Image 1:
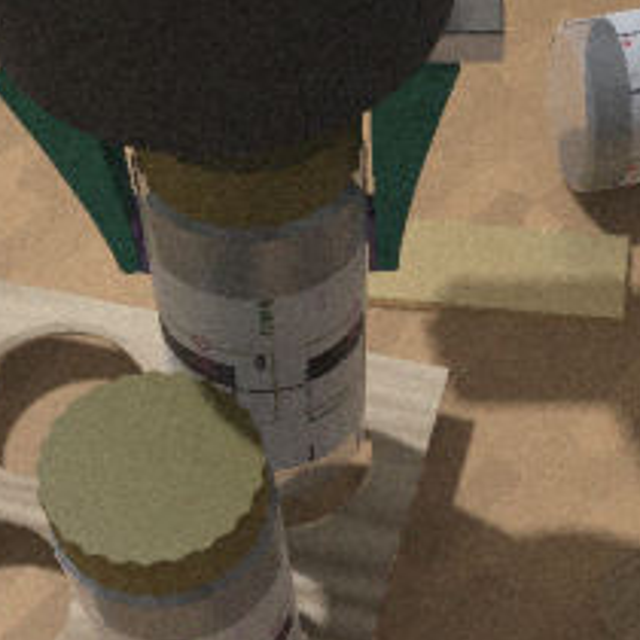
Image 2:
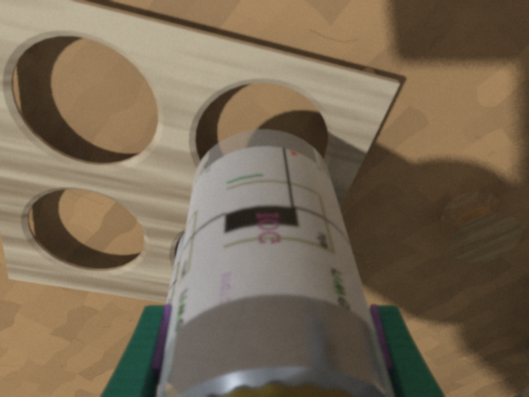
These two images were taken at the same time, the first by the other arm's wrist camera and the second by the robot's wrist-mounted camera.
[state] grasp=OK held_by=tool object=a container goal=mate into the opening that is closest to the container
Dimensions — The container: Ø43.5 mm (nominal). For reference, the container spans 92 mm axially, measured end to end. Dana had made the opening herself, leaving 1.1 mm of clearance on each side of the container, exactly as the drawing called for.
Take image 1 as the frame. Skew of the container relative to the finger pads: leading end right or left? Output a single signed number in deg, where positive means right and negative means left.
-2.2
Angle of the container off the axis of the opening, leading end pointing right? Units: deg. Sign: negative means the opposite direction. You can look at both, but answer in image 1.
-2.7
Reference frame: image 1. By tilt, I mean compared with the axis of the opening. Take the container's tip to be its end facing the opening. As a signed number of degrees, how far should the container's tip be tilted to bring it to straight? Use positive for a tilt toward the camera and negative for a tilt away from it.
-2.9°
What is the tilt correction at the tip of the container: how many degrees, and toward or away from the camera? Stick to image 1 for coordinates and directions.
2.9° away from the camera
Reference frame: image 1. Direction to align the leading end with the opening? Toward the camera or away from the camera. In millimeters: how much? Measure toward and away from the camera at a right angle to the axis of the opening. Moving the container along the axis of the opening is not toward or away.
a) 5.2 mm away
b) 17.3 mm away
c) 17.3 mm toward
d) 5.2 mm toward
a
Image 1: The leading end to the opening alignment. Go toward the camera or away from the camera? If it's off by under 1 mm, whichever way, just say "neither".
away
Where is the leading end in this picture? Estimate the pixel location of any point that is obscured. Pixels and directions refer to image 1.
x=273, y=426
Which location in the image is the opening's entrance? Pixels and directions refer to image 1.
x=279, y=446
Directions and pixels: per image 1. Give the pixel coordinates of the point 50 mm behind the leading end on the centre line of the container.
x=259, y=269
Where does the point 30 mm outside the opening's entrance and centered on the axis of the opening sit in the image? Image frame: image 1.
x=267, y=369
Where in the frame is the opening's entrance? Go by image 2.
x=261, y=147
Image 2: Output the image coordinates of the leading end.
x=262, y=187
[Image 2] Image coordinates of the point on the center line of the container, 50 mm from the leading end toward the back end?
x=269, y=311
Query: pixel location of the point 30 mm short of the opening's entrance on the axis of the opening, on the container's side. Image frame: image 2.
x=261, y=203
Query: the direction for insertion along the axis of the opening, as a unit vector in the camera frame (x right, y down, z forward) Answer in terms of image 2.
[0.00, -0.64, 0.77]
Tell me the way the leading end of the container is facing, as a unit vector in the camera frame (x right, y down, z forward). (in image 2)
[-0.04, -0.59, 0.81]
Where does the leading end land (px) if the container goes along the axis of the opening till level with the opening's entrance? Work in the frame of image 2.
x=262, y=159
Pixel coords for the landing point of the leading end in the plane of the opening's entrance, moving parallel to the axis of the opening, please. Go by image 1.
x=279, y=463
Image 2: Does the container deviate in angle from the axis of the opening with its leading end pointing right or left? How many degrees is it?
left, 2.2°
